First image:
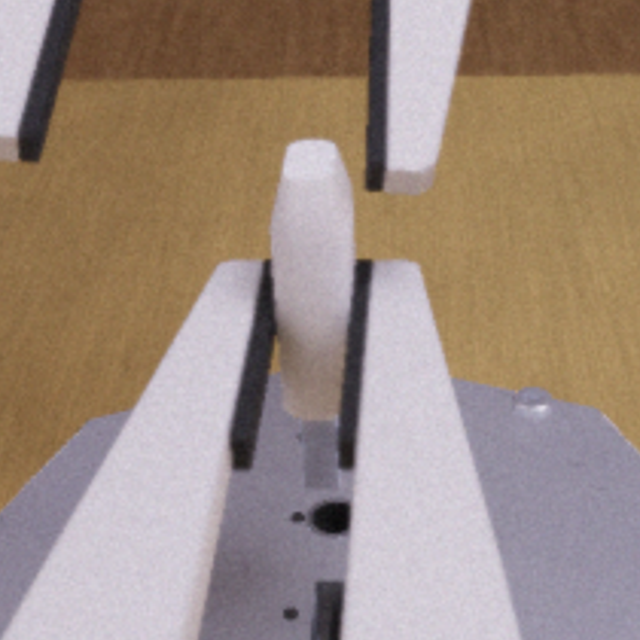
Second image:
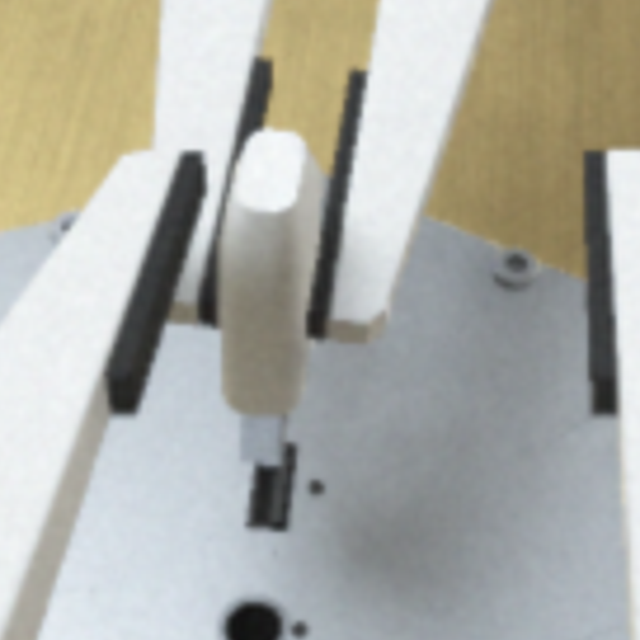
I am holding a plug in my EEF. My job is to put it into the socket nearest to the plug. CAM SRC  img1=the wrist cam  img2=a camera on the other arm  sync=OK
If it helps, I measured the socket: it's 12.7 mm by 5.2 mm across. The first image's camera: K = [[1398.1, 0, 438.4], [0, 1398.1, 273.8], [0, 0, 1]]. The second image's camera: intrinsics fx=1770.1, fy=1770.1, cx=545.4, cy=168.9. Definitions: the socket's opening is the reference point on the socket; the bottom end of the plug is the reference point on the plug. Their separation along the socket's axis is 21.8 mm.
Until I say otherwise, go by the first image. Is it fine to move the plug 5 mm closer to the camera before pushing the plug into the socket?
Not yet. Roll the plug 2° counterclockwise, as seen from its top. Then make that move, and slide it straight in.

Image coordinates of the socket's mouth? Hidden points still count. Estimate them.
(331, 613)

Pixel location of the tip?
(325, 459)

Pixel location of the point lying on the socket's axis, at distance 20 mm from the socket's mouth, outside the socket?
(325, 496)

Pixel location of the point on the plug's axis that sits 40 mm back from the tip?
(310, 179)

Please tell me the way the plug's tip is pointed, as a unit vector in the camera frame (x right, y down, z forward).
[0.00, 0.86, 0.51]

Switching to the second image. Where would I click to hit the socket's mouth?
(272, 485)

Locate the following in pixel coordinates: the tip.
(269, 420)

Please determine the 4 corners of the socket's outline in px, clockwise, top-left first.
(257, 440), (298, 443), (288, 531), (244, 528)

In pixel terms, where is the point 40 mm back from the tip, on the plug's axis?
(271, 187)

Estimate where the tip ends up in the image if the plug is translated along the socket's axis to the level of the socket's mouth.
(268, 520)

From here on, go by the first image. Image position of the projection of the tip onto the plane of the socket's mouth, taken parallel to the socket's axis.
(332, 587)
